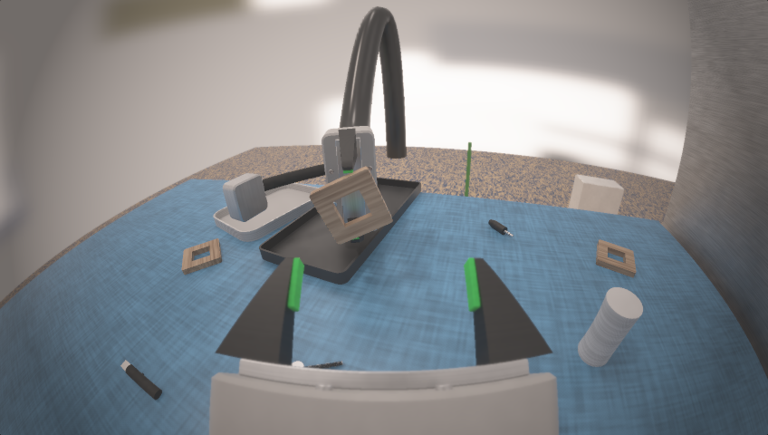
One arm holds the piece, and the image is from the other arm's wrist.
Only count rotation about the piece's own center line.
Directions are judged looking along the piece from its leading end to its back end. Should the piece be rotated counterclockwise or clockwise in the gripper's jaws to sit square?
clockwise
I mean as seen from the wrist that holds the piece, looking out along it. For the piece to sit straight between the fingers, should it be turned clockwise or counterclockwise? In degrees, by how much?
counterclockwise, 21 deg
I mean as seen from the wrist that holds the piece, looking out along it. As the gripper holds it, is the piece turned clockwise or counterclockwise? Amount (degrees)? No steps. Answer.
clockwise, 21 deg
